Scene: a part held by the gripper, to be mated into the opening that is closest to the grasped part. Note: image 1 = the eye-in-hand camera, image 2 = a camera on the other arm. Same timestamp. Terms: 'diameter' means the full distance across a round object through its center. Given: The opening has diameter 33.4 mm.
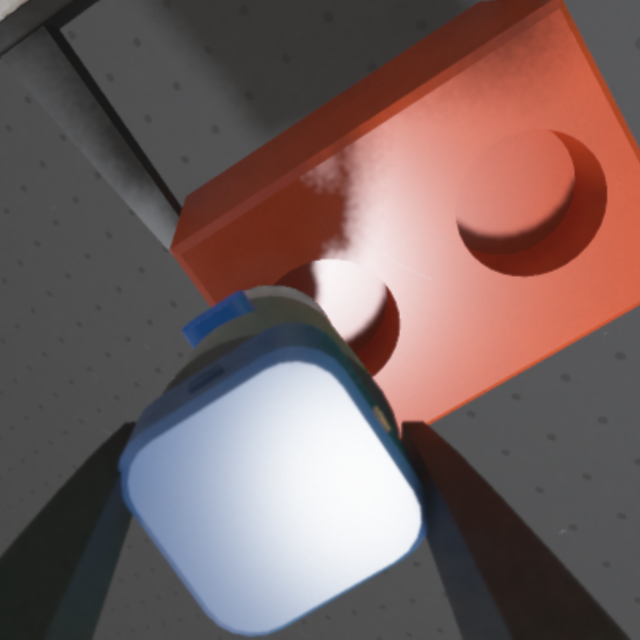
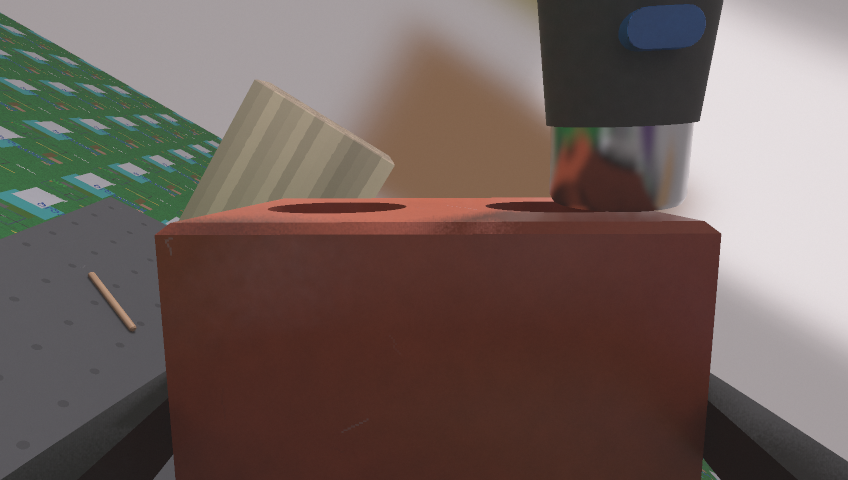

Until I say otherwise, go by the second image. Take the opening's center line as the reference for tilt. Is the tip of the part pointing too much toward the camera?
No

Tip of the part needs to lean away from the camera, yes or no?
No

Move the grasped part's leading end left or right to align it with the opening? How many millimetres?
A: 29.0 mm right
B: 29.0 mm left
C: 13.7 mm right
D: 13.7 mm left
D
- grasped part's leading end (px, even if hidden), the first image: [271, 346]
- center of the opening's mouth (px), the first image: [328, 328]
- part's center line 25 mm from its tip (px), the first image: [272, 382]
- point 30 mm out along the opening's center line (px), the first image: [345, 386]
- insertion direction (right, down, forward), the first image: [0.00, -0.30, 0.95]
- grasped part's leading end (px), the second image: [614, 198]
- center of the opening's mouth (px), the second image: [554, 206]
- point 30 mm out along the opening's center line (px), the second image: [558, 78]
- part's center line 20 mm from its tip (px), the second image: [619, 110]
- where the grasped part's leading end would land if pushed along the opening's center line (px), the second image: [614, 207]
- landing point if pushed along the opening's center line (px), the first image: [271, 343]
